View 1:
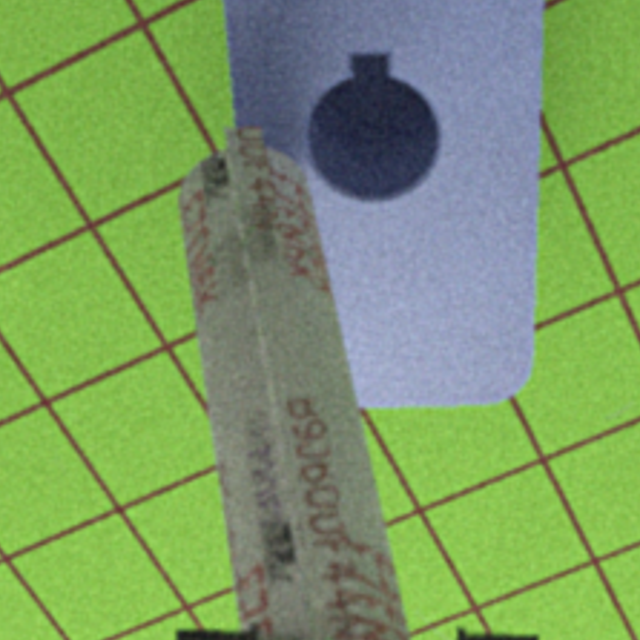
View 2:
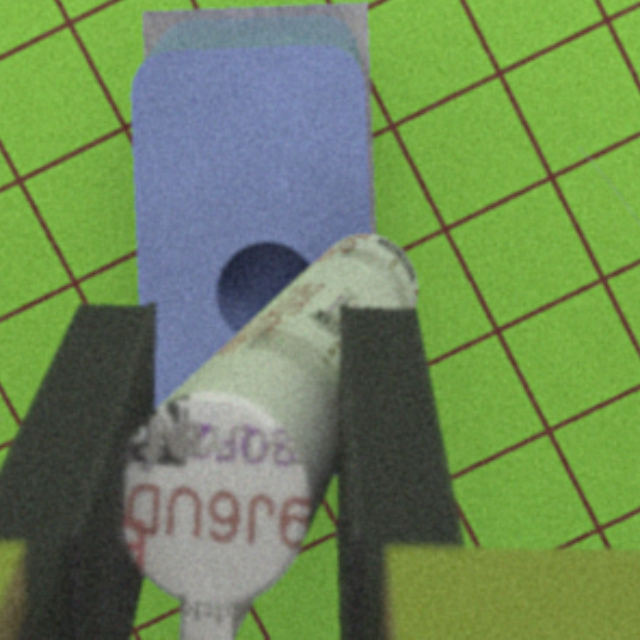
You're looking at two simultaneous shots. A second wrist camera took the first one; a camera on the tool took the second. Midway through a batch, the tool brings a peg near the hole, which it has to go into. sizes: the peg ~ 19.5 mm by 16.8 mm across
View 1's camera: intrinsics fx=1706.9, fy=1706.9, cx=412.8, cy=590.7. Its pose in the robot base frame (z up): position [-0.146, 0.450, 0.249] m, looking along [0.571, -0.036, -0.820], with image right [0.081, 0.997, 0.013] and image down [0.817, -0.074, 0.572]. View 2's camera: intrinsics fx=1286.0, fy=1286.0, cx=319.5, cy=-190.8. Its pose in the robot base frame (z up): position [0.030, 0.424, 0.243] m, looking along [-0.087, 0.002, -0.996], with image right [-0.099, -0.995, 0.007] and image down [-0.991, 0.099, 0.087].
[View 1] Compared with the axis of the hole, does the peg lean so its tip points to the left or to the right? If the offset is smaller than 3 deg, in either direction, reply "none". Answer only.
left

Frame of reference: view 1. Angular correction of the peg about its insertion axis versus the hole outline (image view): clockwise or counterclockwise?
counterclockwise

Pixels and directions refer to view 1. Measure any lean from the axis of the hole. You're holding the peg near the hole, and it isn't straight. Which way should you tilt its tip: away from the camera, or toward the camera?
away

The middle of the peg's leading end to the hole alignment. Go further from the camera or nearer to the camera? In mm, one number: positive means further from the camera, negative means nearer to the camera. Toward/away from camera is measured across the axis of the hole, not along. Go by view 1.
-5.7

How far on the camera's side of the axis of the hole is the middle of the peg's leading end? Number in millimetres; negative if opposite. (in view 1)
-5.7

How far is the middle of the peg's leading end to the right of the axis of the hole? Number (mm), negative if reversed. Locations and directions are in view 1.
-15.8

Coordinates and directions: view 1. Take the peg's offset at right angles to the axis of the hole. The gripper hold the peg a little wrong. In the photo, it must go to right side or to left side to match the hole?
Right side

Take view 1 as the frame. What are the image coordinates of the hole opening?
(372, 138)

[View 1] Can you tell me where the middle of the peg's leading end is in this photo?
(244, 198)

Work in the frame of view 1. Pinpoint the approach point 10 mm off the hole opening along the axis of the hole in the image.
(372, 173)

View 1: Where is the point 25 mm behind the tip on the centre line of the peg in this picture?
(268, 330)

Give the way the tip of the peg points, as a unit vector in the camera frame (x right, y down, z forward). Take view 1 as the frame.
[-0.18, -0.76, 0.62]

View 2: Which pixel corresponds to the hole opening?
(267, 294)

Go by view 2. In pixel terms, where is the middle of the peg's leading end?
(366, 287)

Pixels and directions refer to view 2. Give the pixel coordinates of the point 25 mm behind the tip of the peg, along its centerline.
(344, 318)

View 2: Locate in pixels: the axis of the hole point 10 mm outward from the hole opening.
(265, 318)

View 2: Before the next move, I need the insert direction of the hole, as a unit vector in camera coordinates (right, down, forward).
[0.00, 0.00, 1.00]

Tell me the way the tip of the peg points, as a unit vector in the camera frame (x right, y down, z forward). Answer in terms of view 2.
[0.16, 0.19, 0.97]

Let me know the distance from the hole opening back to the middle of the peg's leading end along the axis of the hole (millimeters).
8.4

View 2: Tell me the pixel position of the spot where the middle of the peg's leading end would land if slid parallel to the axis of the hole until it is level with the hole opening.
(364, 269)

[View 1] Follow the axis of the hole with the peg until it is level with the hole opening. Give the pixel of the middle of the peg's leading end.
(248, 168)

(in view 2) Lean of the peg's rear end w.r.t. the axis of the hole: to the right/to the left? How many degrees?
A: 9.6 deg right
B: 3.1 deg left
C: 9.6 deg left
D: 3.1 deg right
C

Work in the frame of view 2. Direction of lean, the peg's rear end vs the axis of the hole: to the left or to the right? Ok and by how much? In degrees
9.6 deg left
